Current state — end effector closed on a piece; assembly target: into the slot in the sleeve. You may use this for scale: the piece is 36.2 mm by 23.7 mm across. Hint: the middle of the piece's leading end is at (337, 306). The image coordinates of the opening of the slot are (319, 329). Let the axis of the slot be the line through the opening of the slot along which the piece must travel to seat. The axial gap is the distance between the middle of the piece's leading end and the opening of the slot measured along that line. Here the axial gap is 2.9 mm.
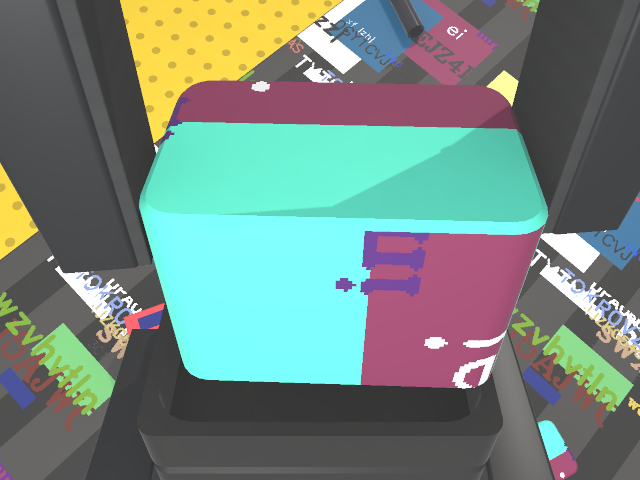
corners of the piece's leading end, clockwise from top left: (216, 241), (462, 247), (488, 386), (185, 376)
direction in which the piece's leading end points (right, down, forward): [0.00, 0.71, 0.70]
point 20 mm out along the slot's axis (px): (319, 214)
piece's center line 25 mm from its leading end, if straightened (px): (342, 144)
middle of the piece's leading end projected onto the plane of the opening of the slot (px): (337, 320)
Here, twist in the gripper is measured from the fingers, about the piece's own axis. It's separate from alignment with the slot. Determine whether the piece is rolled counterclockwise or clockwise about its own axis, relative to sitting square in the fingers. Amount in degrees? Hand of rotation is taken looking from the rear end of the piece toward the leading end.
clockwise, 8.5 deg
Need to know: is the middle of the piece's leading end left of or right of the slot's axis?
right
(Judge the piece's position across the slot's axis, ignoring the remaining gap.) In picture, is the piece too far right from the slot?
Yes
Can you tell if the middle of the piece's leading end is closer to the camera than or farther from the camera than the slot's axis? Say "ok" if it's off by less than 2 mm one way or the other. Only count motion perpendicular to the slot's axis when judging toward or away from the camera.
ok
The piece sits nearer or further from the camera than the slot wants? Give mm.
Further, 2 mm.
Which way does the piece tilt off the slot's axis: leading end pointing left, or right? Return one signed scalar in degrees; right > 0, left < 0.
0.0
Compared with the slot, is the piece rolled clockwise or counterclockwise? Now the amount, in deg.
clockwise, 2.2 deg
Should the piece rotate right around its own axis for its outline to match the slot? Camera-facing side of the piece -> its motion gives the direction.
yes
